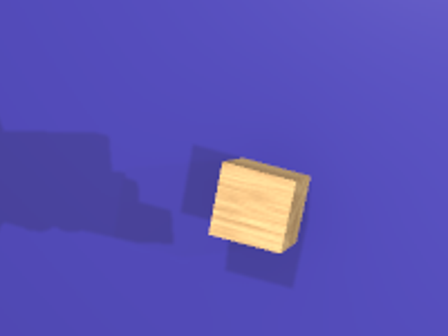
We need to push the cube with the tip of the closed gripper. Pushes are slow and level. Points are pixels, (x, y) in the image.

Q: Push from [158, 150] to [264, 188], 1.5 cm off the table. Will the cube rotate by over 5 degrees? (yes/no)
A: yes

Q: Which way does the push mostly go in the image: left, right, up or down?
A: right
